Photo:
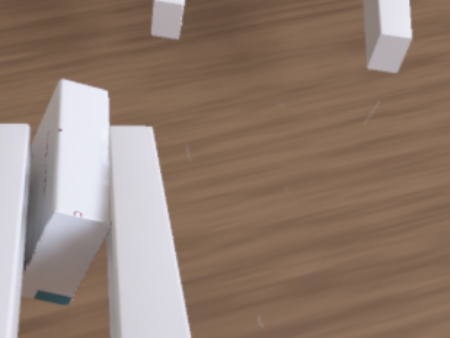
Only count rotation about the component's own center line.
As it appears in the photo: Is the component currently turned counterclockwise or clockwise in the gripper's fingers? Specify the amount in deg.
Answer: clockwise, 17°
